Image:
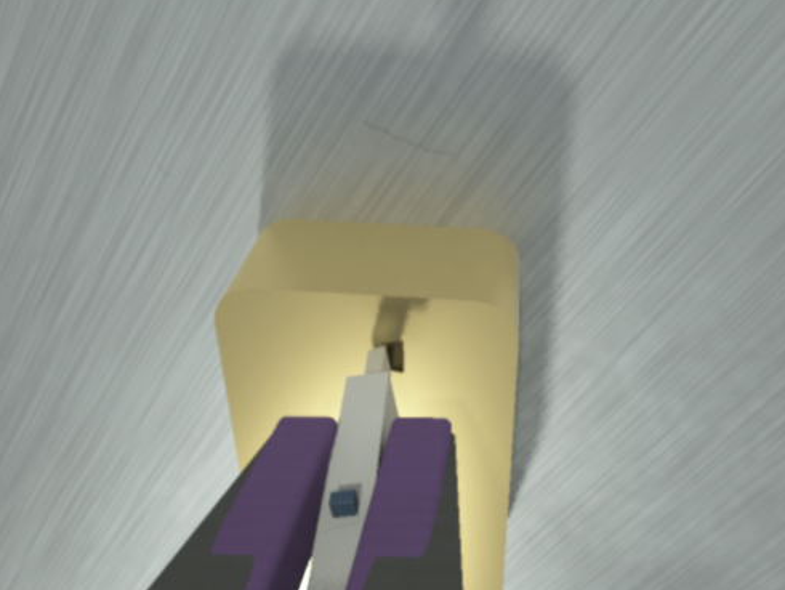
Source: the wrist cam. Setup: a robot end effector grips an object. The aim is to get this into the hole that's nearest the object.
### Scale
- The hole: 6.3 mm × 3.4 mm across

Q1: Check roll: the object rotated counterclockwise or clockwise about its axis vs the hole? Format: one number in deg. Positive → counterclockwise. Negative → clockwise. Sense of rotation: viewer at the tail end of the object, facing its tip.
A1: 8
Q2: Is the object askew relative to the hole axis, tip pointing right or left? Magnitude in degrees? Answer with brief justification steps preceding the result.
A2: Tip at [379, 360]
30 mm back along its center line: [352, 549]
If it were straight, that would be at [330, 548]
The difference has a component of 21.9 px right
At about 8.84 px/mm, that's 21.9 / 8.84 = 2.5 mm
Its tail end leans asin(2.5 / 30) = 5° that way, so its tip points left
Answer: left, 5°
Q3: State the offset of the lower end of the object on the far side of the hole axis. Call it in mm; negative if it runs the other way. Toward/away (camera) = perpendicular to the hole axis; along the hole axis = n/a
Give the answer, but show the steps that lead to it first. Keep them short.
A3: Tip at [379, 360], hole at [392, 356]
Gap along the axis ≈ 0.7 mm
Pushed straight in, it lands at [380, 356]
Its miss has a component of 2.4 px away from the camera
Scale that way ≈ 5.02 px/mm
Offset = 2.4 / 5.02 = 0.5 mm
Answer: 0.5
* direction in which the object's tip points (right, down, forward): [-0.03, -0.44, 0.90]
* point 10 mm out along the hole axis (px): [380, 407]
